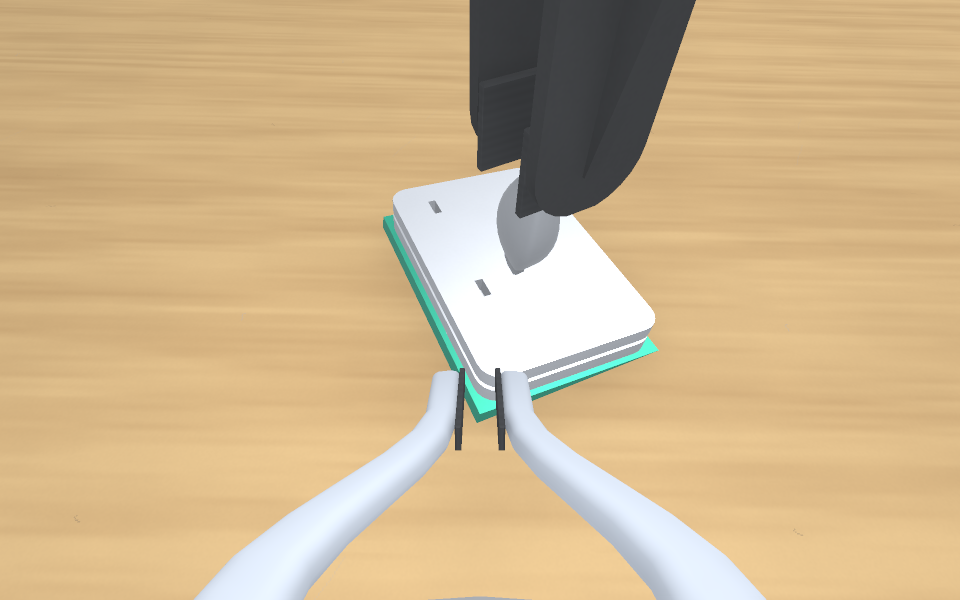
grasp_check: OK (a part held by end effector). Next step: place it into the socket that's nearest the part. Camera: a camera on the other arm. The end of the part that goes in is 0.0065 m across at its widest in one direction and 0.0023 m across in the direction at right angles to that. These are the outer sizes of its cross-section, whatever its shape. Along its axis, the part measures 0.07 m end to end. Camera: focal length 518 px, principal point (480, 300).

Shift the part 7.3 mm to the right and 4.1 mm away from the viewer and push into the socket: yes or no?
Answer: No. That move goes the wrong way. Swing the part's rear end 3° to the left and 19° away from the viewer, pivoting on its tip. Turn it 5° clockwise, as seen from its rear end. Move the part 7.3 mm to the left and 4.1 mm away from the viewer. Then push it straight in.
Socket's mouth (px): (482, 287)
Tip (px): (512, 268)
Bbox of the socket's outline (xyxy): [474, 278, 491, 296]
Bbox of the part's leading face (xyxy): [507, 263, 516, 274]
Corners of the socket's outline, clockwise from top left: (474, 280), (482, 278), (491, 294), (483, 296)
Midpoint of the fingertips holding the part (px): (547, 175)
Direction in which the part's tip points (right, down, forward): [-0.09, 0.38, 0.92]
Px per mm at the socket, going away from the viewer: 2.5
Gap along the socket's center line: 13.3 mm
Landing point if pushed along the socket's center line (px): (506, 301)
